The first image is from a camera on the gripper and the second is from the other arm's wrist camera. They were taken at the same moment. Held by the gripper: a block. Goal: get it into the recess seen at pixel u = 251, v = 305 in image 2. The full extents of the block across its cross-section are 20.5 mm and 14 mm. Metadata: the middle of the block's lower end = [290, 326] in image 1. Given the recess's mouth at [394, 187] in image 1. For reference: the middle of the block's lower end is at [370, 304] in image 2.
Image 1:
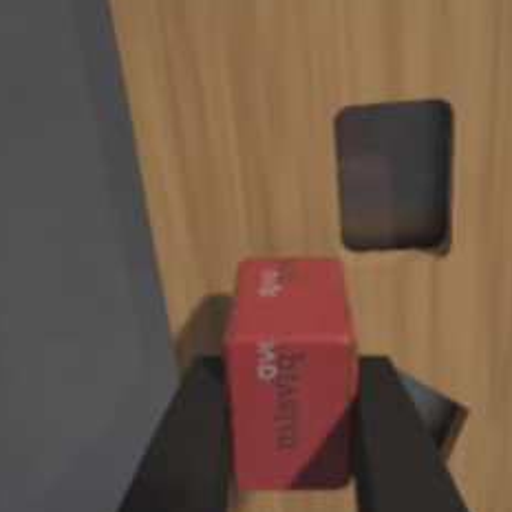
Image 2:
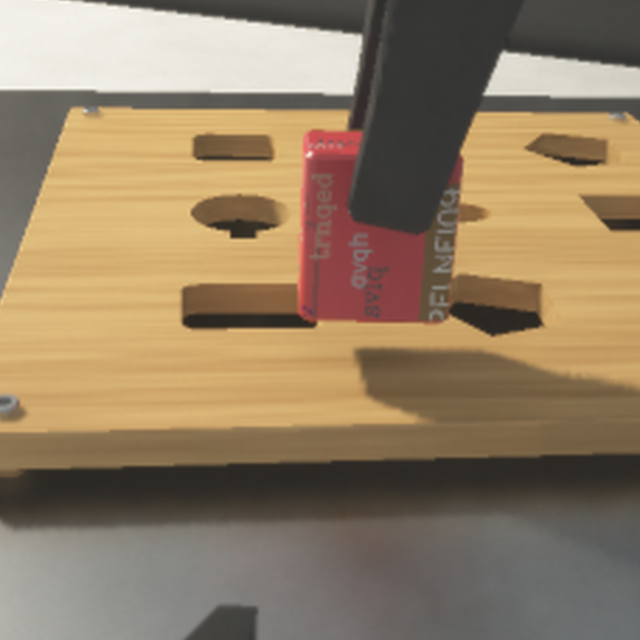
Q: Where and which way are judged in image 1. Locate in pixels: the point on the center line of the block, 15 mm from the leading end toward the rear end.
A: [291, 382]
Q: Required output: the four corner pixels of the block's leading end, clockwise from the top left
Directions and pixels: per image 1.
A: [241, 260], [339, 259], [335, 386], [246, 386]
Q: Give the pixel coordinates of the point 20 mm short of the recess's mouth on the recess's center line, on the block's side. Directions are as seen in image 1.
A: [403, 240]
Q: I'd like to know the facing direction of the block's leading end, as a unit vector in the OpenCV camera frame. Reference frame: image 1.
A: [0.02, -0.49, 0.87]
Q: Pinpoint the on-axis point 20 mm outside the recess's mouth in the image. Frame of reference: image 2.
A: [253, 183]
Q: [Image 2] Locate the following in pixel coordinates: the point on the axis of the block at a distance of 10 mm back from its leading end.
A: [375, 237]
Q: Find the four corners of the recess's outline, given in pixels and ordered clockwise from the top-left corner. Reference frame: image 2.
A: [181, 284], [315, 283], [326, 327], [180, 329]
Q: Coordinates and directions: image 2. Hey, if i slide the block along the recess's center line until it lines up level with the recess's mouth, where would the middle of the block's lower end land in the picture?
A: [367, 350]
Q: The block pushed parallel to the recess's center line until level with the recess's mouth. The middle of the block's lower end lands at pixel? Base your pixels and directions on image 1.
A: [294, 303]
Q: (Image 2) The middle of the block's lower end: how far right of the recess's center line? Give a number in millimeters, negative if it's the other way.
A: 17.6
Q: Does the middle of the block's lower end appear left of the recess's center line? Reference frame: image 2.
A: No
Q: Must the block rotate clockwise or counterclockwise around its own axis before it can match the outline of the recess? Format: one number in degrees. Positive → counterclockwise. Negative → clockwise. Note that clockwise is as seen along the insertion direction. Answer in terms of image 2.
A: 4.5
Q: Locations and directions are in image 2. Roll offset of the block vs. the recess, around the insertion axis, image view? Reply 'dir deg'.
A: cw 4.5
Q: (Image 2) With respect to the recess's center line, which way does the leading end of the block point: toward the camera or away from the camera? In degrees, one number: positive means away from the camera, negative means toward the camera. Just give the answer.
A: -4.2
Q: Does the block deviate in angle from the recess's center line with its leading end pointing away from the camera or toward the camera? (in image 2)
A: Toward
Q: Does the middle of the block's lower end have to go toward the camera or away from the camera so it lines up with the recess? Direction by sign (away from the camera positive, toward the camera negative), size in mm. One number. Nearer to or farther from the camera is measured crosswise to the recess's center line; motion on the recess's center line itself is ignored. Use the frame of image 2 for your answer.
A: 12.5
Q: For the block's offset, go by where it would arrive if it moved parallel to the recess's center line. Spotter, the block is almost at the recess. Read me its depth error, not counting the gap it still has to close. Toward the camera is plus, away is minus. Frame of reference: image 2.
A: +12.5 mm
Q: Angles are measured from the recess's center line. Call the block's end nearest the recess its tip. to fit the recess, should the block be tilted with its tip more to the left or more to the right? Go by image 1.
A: right
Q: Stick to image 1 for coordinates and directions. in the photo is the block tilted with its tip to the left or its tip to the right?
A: left
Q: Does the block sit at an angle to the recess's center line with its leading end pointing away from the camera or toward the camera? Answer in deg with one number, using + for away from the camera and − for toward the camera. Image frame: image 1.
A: 0.3
